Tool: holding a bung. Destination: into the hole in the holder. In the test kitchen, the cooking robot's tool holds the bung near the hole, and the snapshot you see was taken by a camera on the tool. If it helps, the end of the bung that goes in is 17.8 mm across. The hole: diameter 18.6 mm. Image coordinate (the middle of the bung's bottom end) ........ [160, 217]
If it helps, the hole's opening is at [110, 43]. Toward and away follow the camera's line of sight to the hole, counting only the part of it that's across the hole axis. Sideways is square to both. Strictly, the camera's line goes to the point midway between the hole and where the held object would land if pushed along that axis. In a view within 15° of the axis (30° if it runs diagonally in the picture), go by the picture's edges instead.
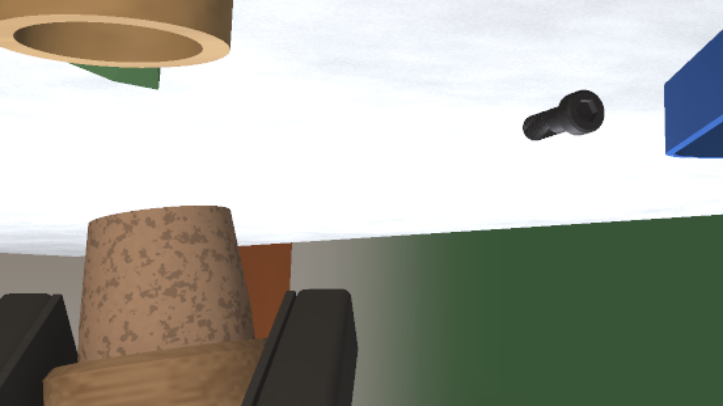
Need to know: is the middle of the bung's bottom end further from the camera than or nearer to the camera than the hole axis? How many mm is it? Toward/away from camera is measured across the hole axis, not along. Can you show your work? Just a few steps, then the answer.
Leading end at [160, 217], hole at [110, 43]
Gap along the axis ≈ 17.4 mm
Pushed straight in, it lands at [171, 65]
Its miss has a component of 17.9 px further from the camera
Scale that way ≈ 1.92 px/mm
Offset = 17.9 / 1.92 = 9.3 mm
Answer: Further, 9.3 mm

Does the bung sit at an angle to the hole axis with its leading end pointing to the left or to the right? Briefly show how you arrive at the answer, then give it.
Leading end at [160, 217]
10 mm back along its center line: [166, 307]
If it were straight, that would be at [154, 308]
The difference has a component of 11.7 px to the right
At about 9.72 px/mm, that's 11.7 / 9.72 = 1.2 mm
Its tail end leans asin(1.2 / 10) = 7° that way, so its leading end points to the left
Answer: Left

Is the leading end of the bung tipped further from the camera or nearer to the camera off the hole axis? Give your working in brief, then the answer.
If it were straight, the bung would be seen about 85° from end-on
It's seen about 82° from end-on
Its tail end leans 85 - 82 = 3° nearer to the camera, so its leading end points further from the camera
Answer: Further
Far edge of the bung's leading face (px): [159, 226]
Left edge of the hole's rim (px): [13, 36]
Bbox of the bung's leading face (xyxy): [88, 205, 230, 228]
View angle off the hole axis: 77°
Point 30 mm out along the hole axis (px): [86, 333]
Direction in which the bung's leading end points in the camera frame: [-0.15, -0.96, 0.23]
